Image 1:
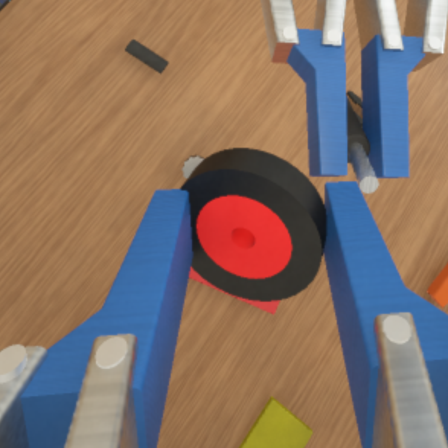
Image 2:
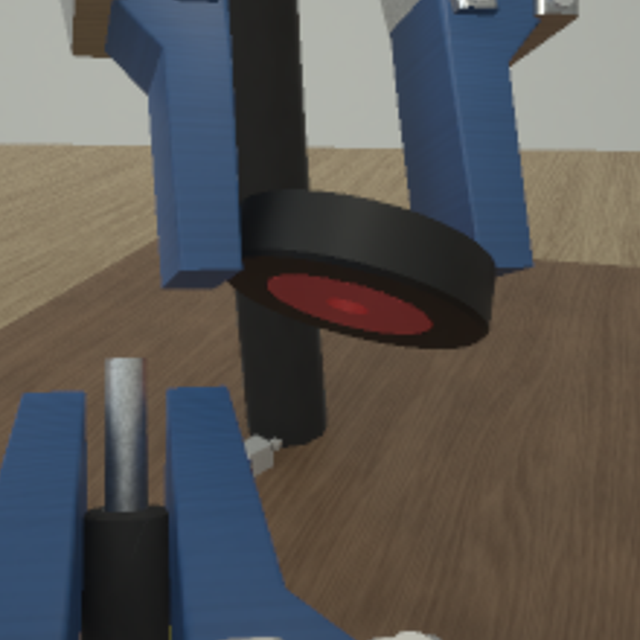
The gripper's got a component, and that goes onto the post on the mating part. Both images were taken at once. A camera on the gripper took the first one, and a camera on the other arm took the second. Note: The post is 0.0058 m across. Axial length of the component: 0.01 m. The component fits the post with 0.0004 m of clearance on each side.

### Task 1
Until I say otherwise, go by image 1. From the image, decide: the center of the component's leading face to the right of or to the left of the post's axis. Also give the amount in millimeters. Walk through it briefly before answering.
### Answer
Leading end at (255, 210), post at (369, 184)
Gap along the axis ≈ 6.8 mm
Pushed straight on, it lands at (255, 194)
Its miss has a component of 113.2 px left
Scale that way ≈ 3.38 px/mm
Offset = 113.2 / 3.38 = 33.5 mm
So: Left, 33.5 mm

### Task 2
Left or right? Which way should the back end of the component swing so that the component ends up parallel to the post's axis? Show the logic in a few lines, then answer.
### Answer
Leading end at (255, 210)
10 mm back along its center line: (242, 238)
If it were straight, that would be at (255, 237)
The difference has a component of 13.0 px left
At about 3.96 px/mm, that's 13.0 / 3.96 = 3.3 mm
Its back end leans asin(3.3 / 10) = 19° that way, so its leading end points right
So: Right
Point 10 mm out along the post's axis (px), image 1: (378, 207)
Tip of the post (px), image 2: (126, 358)
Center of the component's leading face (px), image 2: (347, 306)
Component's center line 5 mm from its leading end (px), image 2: (353, 274)
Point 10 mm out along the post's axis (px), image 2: (126, 286)
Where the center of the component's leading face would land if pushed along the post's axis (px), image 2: (351, 353)
